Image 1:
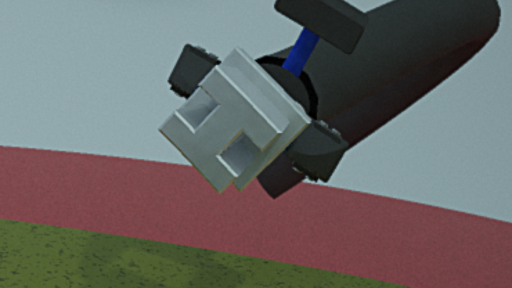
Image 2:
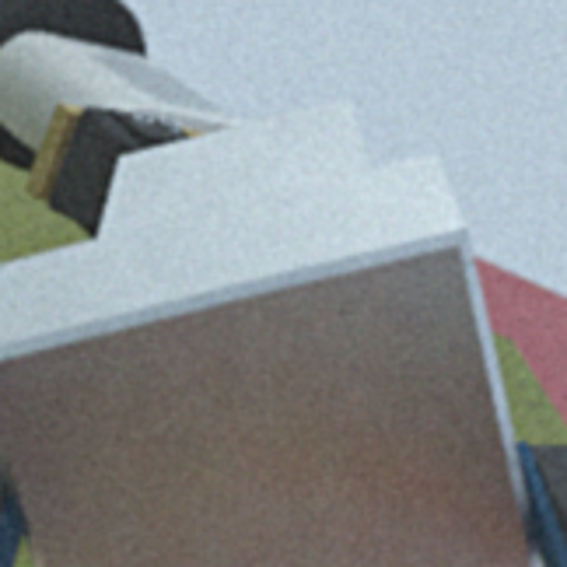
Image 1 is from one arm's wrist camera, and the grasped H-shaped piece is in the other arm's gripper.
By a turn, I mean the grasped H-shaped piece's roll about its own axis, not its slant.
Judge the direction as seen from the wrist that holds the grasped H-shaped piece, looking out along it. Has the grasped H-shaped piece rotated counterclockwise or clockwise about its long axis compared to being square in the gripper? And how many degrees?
counterclockwise, 15 degrees
